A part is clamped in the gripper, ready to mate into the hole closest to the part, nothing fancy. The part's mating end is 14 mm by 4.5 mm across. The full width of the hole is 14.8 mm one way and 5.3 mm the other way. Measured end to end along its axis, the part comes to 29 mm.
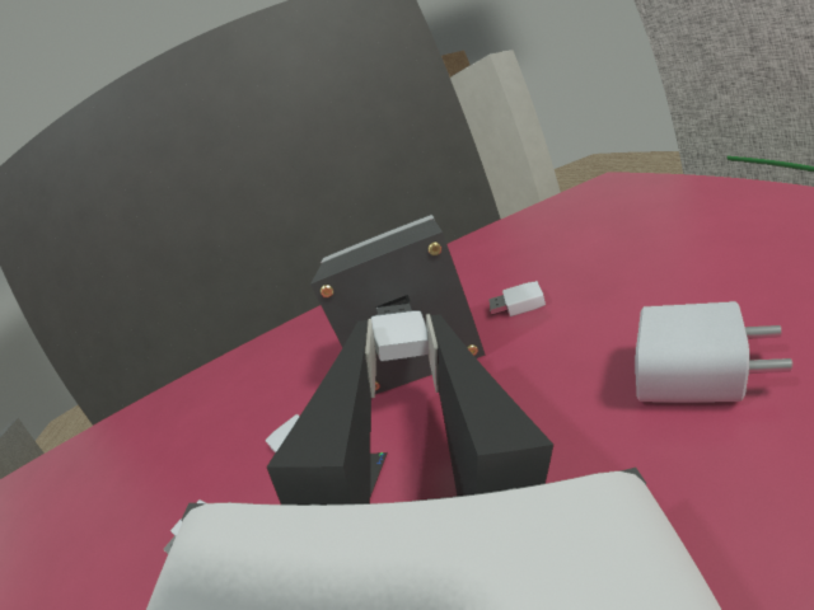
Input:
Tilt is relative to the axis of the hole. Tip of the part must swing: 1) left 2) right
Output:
2
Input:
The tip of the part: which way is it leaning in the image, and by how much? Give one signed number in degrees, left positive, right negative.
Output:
6°
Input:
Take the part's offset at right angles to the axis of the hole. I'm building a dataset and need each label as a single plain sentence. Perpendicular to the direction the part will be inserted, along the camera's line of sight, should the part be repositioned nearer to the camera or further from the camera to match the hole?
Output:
It should be repositioned nearer to the camera.
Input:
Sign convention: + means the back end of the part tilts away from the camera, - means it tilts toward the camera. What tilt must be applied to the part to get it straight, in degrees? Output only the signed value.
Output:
-9
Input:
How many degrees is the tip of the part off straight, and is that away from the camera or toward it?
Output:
9°, toward the camera
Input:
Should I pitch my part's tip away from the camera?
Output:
Yes.
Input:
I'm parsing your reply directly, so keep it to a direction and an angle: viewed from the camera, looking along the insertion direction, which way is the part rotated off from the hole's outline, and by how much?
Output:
clockwise 18°
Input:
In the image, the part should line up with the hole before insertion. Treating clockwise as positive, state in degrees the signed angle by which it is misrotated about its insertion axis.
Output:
+18°
